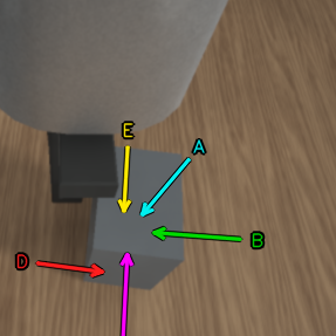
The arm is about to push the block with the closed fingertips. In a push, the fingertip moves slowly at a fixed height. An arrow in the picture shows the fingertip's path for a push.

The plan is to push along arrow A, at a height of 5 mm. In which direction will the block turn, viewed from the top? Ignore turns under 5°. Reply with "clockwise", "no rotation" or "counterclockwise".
no rotation
